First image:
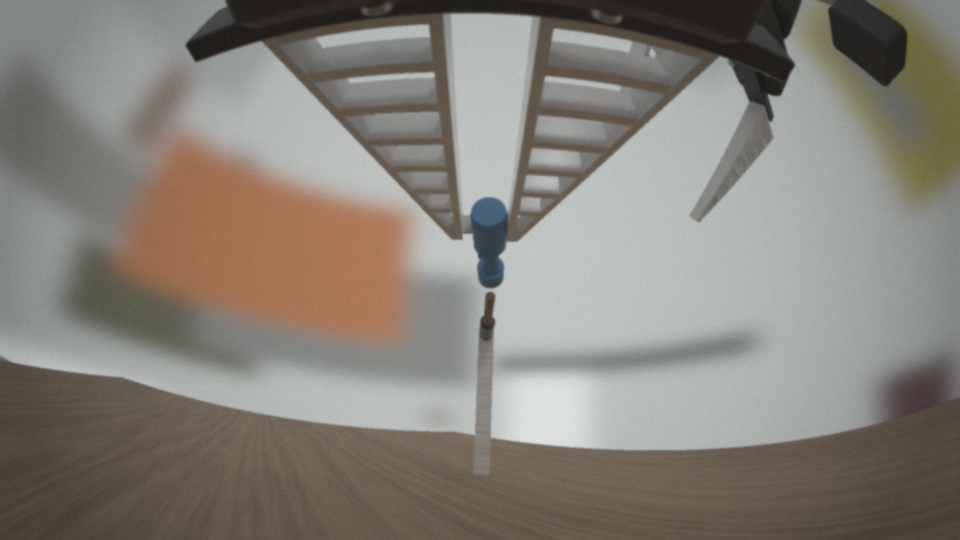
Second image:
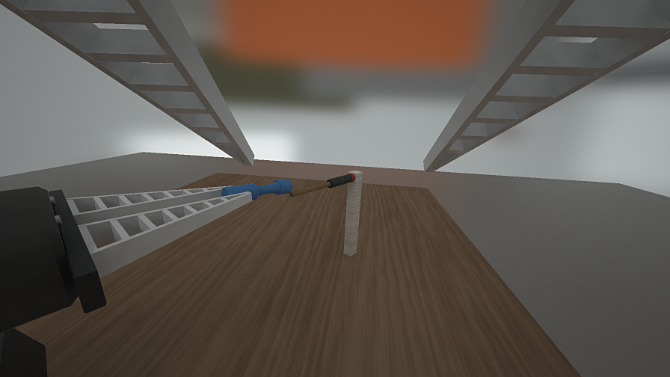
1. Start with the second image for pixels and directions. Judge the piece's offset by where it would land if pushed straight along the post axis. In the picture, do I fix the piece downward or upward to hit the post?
Fix it downward in the picture.
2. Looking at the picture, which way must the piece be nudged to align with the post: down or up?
Down
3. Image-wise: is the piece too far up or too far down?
Too far up
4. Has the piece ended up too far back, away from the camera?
No
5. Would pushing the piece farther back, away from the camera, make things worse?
No
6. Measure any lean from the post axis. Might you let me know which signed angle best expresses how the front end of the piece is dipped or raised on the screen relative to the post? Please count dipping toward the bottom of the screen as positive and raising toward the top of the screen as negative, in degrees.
+3.8°
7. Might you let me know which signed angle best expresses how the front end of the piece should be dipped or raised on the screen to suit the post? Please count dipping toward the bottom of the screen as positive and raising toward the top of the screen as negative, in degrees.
-3.8°
